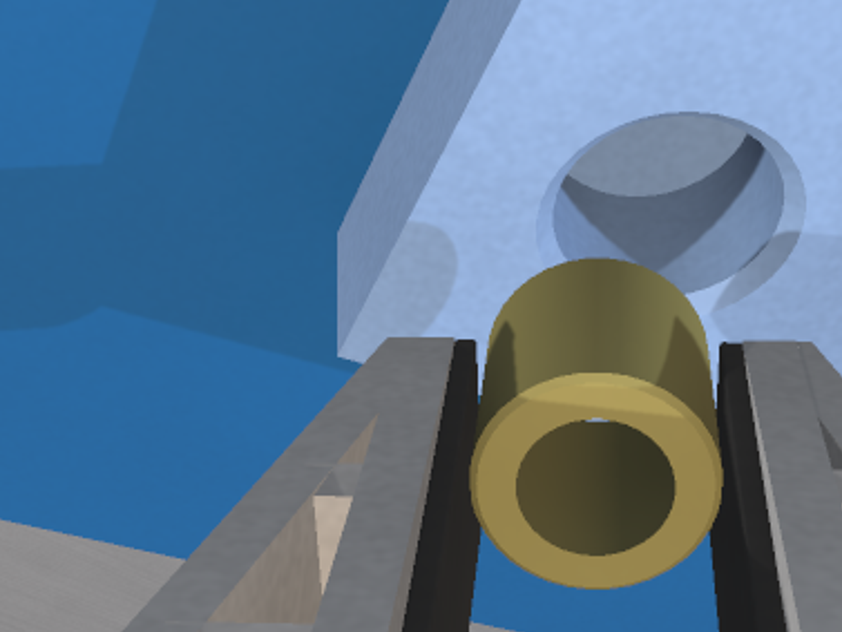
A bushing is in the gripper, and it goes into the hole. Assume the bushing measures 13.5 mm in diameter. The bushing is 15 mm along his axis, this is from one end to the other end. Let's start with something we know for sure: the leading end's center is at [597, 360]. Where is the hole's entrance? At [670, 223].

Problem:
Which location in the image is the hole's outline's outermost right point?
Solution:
[787, 202]

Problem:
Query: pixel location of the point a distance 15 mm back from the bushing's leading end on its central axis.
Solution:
[595, 486]

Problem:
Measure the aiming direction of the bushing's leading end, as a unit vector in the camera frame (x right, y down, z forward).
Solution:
[0.06, -0.51, 0.86]

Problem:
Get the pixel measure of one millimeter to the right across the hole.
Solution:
15.9

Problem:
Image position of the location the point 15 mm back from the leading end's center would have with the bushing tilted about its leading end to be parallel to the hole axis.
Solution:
[624, 551]

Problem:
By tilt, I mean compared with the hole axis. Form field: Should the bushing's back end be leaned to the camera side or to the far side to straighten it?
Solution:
The back end should be leaned 19° to the far side.

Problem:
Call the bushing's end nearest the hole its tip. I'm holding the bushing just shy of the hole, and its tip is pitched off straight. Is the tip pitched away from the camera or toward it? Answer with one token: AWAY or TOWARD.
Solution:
AWAY

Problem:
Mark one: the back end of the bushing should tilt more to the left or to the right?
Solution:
right

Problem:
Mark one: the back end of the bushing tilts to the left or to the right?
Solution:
left

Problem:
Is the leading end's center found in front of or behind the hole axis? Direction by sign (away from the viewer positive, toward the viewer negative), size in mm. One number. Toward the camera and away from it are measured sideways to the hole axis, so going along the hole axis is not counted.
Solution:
1.9

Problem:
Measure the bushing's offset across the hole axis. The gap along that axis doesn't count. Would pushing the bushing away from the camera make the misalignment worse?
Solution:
Yes
